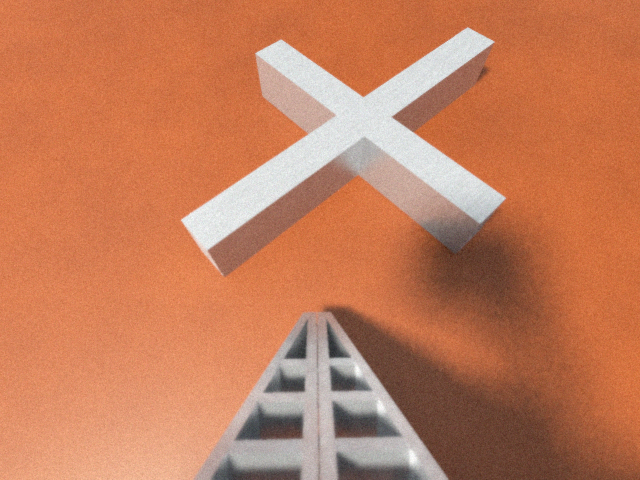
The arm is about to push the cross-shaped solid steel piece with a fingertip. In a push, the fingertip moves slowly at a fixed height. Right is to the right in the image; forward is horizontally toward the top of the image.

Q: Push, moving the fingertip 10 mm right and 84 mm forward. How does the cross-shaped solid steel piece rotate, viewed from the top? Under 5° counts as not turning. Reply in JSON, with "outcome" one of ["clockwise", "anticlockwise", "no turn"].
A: {"outcome": "clockwise"}

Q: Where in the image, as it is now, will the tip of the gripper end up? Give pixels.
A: (342, 130)
